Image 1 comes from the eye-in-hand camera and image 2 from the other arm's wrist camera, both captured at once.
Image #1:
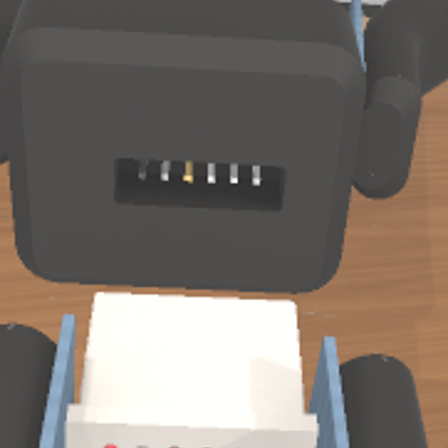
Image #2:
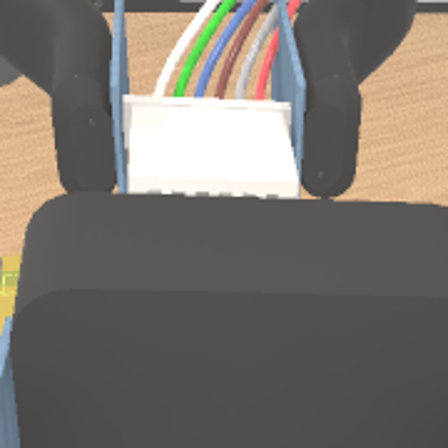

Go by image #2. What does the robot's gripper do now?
It's lined up and straight, so slide it straight in.
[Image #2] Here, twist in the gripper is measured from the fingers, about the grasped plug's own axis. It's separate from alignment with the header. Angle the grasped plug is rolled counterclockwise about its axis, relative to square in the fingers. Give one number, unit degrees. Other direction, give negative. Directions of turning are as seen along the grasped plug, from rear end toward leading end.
2.8
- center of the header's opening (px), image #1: (199, 185)
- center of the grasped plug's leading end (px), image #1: (194, 318)
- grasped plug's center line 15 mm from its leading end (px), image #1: (191, 425)
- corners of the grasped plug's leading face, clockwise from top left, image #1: (94, 290), (295, 299), (290, 344), (95, 336)
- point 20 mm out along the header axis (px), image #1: (196, 289)
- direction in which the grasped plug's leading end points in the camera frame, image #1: [-0.01, -0.69, 0.73]
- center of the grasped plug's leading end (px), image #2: (214, 198)
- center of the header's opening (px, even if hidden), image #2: (224, 334)
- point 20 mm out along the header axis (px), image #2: (214, 221)
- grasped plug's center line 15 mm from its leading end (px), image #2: (208, 134)
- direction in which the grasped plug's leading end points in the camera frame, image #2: [0.09, 0.69, -0.71]
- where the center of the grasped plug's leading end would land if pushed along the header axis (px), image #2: (226, 334)
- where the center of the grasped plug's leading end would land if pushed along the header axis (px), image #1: (198, 185)
